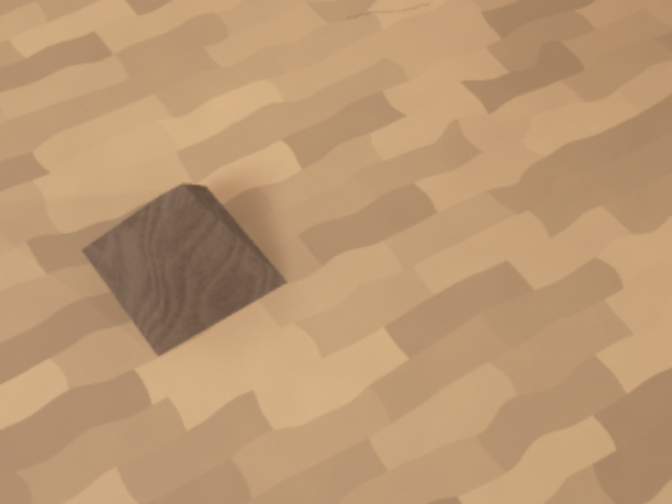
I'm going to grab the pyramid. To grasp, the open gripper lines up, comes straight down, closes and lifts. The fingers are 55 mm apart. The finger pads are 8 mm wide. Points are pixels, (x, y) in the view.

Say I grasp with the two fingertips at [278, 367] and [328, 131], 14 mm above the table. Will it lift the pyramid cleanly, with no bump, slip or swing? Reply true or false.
false
